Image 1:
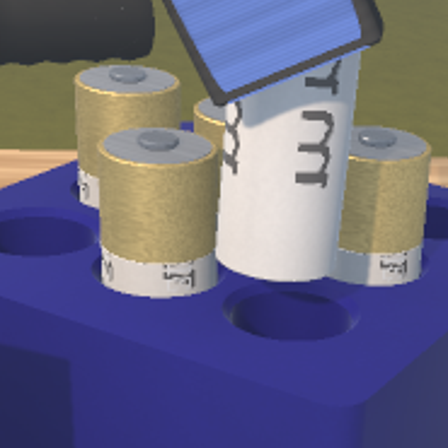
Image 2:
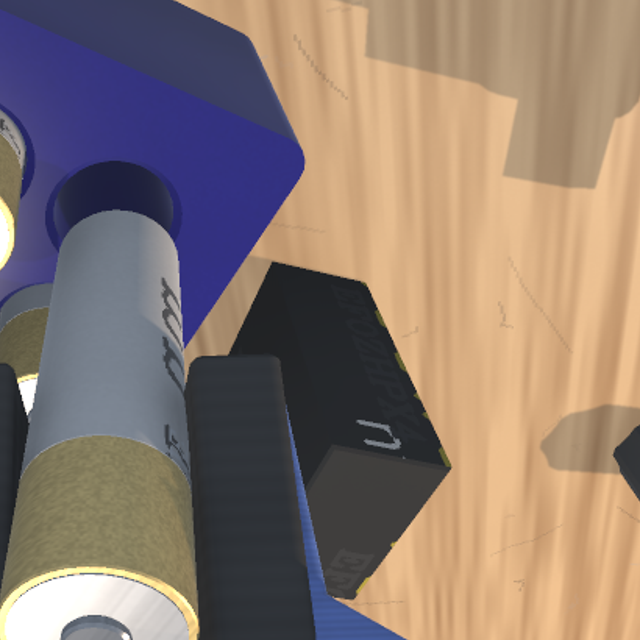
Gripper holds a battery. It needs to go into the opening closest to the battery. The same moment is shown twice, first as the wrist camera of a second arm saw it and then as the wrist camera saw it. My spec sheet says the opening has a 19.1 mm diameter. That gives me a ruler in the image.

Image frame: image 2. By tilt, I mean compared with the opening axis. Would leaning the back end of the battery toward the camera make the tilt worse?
Yes
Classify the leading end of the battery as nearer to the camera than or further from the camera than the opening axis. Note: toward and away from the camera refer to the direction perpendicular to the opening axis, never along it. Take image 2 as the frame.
further
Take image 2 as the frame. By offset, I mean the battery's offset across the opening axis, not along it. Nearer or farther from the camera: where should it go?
nearer
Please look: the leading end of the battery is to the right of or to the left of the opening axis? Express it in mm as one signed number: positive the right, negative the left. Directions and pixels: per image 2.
0.2
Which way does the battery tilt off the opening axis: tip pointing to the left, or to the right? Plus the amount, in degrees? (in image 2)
right, 4°
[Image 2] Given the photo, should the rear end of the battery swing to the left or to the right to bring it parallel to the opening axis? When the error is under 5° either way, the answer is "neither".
neither
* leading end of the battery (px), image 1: [275, 261]
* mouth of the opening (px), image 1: [291, 309]
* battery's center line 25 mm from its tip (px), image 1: [291, 100]
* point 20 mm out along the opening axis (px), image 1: [297, 189]
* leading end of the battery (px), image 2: [118, 262]
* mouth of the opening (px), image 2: [113, 219]
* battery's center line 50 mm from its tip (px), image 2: [103, 509]
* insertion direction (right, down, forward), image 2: [-0.01, -0.59, 0.81]
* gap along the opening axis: 8.2 mm
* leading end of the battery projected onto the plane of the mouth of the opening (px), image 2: [116, 233]
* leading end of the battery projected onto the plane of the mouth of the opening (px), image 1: [274, 309]
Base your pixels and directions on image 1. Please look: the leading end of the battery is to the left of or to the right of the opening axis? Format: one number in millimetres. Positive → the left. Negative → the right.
2.8
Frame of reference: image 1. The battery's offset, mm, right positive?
-2.8 mm
